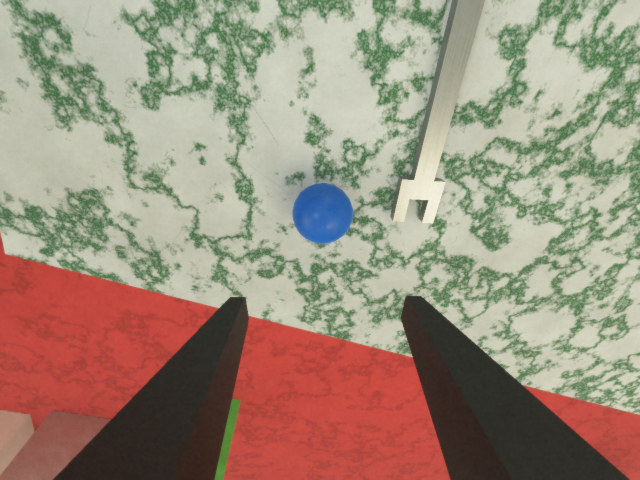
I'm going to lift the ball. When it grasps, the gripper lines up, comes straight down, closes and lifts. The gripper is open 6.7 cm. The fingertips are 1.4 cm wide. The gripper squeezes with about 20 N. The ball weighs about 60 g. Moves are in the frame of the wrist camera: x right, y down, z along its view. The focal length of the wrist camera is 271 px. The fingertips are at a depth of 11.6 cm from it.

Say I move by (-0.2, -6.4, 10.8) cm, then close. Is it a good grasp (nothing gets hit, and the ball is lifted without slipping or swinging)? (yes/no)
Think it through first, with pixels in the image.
Open fingertips: (280, 197) and (361, 198)
Their height above the table: 5.5 cm
Way in: clear.
Between the pads: nothing. They close 0.5 cm short of it.
Answer: no
